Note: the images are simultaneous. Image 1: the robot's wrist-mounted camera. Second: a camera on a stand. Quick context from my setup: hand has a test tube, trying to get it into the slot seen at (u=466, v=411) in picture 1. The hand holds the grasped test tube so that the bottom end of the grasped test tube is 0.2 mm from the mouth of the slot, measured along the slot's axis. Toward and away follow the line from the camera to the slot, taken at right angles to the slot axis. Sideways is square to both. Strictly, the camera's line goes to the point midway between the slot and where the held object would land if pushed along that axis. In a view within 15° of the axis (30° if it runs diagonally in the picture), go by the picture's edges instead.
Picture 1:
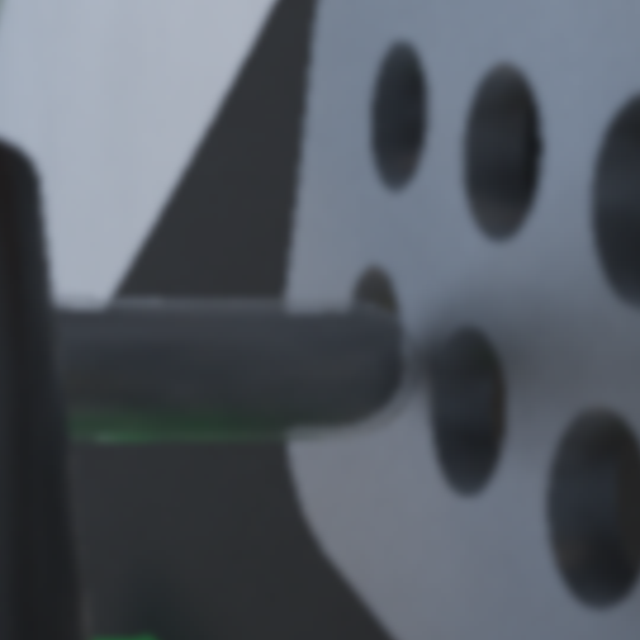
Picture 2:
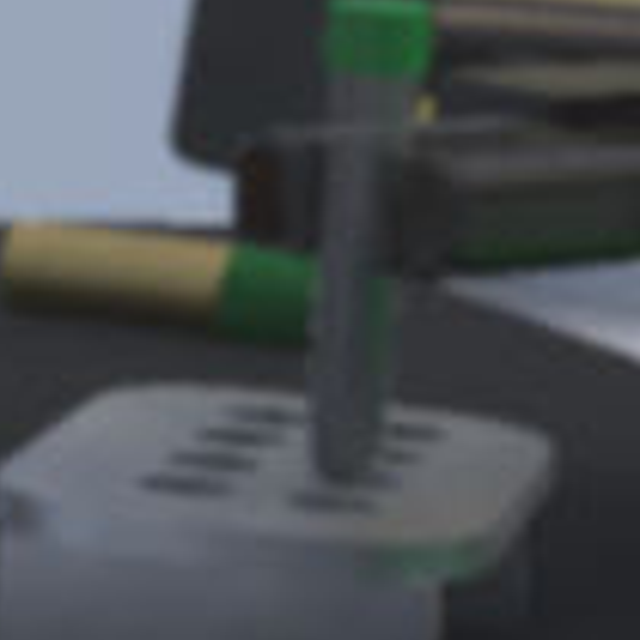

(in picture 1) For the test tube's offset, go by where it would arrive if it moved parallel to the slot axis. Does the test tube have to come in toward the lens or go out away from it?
in
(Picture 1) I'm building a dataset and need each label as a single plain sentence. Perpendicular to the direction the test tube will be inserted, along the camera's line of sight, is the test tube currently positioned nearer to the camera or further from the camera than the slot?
It is positioned further from the camera.
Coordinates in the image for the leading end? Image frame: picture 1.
[413, 367]
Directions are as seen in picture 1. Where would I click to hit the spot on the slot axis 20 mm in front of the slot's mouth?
[112, 424]
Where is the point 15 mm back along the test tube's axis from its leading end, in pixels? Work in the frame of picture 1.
[169, 370]
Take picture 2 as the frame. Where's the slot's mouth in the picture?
[356, 478]
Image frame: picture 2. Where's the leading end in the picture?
[340, 488]
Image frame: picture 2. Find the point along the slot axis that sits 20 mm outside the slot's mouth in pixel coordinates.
[373, 290]
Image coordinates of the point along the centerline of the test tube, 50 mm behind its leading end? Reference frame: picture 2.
[380, 12]
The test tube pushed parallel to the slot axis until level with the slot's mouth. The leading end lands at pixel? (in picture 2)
[340, 490]
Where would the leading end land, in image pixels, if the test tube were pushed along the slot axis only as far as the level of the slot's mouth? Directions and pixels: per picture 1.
[416, 367]
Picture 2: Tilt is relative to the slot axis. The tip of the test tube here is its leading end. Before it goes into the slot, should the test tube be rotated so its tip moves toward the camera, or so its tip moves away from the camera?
It should be rotated so its tip moves toward the camera.
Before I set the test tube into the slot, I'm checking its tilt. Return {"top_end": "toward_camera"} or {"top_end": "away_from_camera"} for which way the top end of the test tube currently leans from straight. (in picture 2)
{"top_end": "toward_camera"}
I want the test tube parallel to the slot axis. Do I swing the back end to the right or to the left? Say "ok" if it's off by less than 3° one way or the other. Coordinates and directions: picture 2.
ok
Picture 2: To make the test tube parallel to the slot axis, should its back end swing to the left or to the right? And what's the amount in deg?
0°
